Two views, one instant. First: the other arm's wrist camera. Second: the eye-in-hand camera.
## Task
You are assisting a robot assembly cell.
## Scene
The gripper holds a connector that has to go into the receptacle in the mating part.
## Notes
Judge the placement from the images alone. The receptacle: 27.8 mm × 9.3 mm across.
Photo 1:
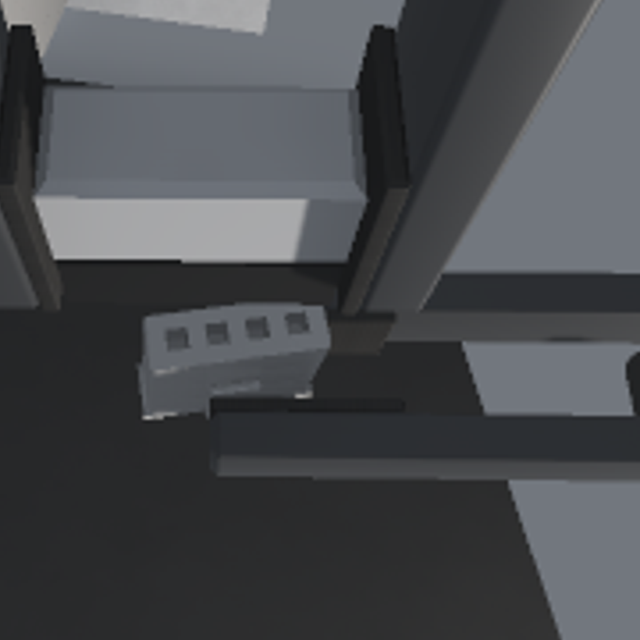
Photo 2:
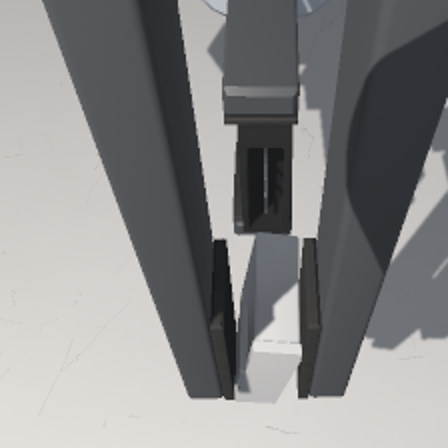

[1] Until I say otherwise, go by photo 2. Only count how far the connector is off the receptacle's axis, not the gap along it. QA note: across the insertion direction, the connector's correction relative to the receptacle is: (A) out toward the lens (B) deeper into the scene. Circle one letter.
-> B

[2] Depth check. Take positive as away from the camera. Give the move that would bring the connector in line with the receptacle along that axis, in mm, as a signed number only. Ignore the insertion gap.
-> +6

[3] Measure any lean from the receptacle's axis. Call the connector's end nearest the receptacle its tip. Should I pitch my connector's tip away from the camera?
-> Yes.

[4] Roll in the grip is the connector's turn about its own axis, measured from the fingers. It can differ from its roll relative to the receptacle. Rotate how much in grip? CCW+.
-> +10°

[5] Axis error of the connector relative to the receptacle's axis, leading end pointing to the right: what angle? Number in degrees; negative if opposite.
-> 0

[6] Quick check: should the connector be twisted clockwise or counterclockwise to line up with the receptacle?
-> counterclockwise

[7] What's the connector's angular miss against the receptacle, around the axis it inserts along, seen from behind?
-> 10 degrees clockwise
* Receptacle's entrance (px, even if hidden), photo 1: (199,255)
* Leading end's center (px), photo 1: (237,331)
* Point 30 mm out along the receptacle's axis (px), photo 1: (198,338)
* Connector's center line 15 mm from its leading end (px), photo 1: (228,362)
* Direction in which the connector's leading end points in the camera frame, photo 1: [0.04, -0.45, -0.89]
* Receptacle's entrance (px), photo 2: (265,192)
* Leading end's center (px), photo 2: (266,269)
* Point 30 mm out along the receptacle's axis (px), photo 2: (264,293)
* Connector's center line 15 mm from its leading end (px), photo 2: (266,332)
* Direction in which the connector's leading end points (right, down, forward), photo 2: [0.01, -0.92, 0.40]
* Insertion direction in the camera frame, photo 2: [0.00, -0.89, 0.45]
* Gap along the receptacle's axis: 2.7 cm
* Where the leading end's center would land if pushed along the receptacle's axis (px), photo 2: (267,175)
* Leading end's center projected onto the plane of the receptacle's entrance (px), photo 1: (246,253)
